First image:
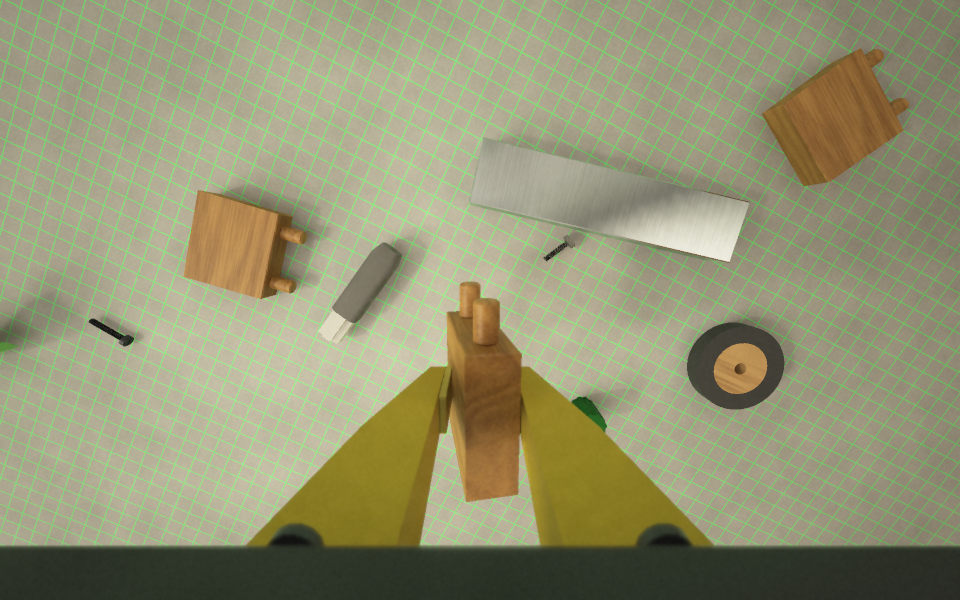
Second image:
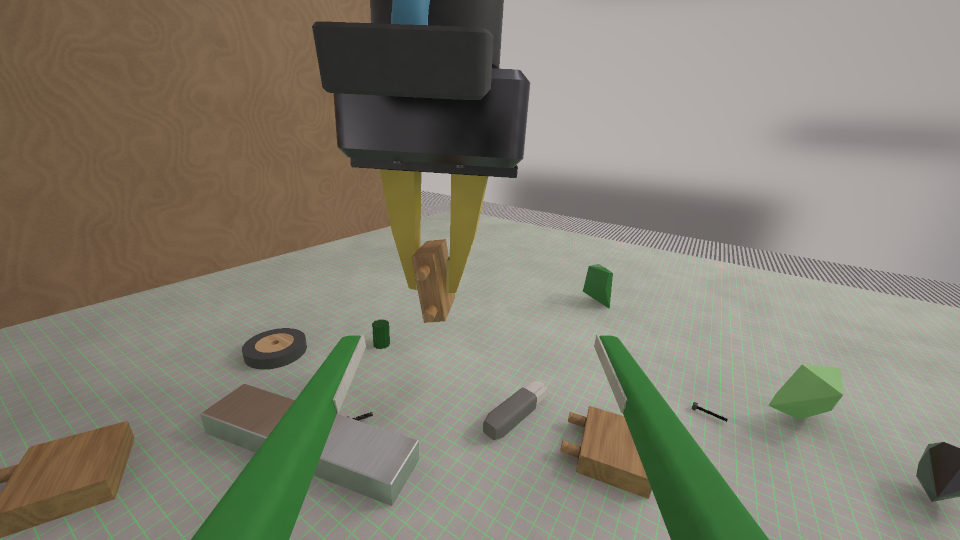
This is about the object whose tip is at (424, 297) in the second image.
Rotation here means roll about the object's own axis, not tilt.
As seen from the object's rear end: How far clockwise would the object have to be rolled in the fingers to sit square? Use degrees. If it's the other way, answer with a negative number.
-11
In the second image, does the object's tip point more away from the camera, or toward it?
Toward
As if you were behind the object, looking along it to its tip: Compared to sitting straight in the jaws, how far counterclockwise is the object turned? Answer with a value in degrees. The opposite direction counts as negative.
-11
